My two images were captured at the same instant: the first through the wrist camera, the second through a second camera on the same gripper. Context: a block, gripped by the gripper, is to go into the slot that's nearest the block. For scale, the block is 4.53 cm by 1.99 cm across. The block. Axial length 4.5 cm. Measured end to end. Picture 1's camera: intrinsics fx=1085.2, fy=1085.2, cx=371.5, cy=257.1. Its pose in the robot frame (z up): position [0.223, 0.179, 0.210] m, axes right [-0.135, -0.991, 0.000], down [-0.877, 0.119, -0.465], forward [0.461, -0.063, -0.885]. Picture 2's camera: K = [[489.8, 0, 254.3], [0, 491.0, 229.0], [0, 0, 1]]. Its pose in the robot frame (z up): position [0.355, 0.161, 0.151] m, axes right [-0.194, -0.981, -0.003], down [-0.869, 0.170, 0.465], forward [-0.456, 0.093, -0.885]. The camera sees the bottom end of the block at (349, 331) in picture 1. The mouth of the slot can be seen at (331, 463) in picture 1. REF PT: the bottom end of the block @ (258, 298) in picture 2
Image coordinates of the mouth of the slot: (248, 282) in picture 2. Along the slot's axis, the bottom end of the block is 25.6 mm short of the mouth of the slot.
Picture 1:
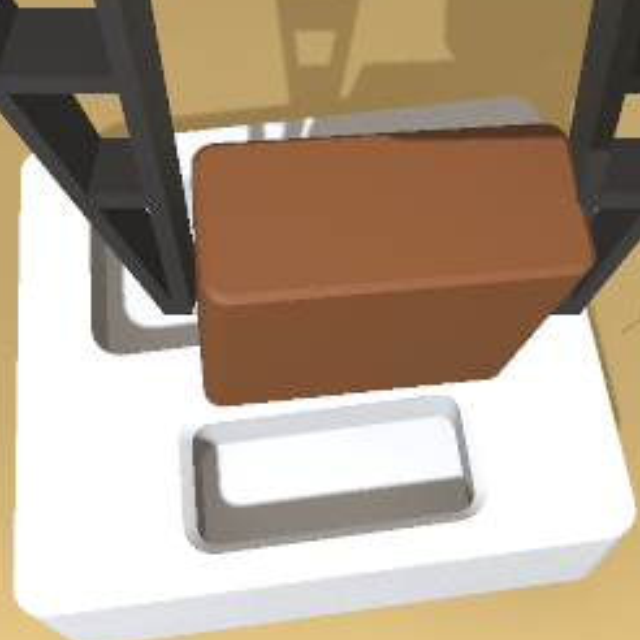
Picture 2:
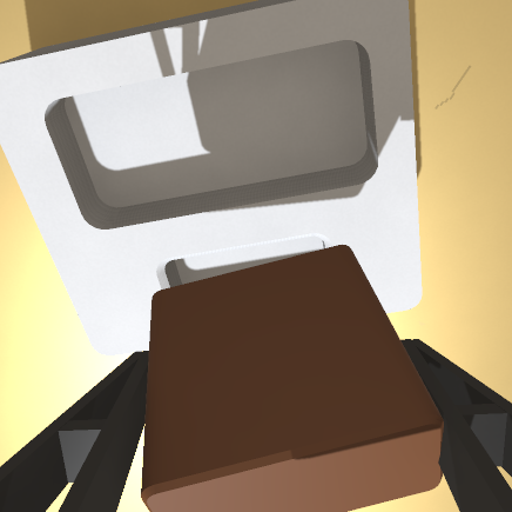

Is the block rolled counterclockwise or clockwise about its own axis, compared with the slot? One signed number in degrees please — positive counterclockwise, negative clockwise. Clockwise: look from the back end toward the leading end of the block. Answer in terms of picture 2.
1

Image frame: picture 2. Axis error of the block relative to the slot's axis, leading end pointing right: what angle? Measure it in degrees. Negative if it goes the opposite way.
-8

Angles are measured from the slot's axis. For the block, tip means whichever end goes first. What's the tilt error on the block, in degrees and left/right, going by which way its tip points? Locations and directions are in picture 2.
8° left

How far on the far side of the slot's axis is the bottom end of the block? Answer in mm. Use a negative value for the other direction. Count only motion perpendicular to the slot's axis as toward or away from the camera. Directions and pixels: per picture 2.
-13.0

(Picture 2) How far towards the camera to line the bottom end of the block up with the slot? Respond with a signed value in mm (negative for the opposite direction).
-13.0

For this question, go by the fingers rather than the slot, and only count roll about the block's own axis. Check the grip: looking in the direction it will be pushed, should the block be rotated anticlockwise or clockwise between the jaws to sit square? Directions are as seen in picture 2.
It should be rotated clockwise between the jaws.

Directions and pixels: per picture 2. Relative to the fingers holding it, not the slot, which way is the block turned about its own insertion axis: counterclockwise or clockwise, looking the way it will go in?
Counterclockwise

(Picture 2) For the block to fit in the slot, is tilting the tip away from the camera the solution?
Yes

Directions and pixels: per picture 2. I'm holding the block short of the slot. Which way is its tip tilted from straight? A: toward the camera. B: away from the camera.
A

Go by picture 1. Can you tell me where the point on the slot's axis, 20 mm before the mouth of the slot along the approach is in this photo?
(326, 423)

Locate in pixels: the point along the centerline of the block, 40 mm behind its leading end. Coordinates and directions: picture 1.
(389, 224)

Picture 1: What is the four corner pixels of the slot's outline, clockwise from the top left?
(189, 421), (457, 387), (479, 506), (196, 544)

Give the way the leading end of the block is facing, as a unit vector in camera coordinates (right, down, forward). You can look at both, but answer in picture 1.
[-0.14, 0.38, 0.92]

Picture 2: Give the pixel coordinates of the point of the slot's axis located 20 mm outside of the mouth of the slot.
(247, 327)

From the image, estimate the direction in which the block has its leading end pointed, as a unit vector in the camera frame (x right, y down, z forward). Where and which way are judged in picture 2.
[-0.14, -0.53, 0.84]

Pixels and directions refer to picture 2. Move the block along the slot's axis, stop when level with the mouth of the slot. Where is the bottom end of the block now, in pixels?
(258, 243)

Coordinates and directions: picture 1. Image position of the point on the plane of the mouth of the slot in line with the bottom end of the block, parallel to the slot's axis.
(352, 391)

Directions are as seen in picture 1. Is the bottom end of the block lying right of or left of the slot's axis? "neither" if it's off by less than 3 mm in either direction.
Right

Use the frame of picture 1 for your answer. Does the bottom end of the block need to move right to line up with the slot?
No

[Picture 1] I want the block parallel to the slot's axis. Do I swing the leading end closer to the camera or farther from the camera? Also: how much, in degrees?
Closer, 6°
